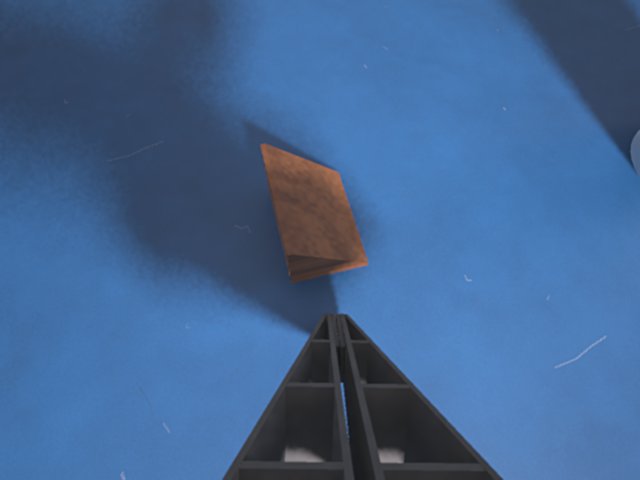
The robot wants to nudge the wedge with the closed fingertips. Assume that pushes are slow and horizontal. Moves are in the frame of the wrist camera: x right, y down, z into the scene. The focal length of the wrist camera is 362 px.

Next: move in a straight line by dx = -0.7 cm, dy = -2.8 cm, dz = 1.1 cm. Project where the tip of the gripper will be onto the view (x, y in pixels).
(317, 259)

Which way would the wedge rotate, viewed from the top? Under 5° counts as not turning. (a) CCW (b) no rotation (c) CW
b

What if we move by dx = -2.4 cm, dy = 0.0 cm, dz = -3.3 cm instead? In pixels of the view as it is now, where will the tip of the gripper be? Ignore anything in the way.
(264, 355)
